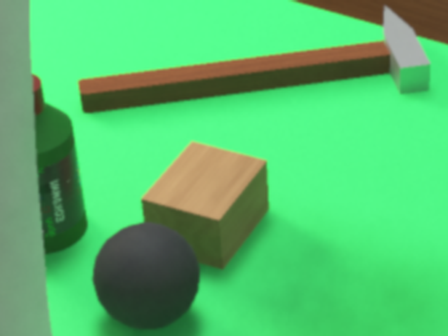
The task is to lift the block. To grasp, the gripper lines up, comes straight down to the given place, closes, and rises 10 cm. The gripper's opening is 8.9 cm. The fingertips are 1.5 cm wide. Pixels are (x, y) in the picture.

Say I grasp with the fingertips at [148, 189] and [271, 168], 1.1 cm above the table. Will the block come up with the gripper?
No.
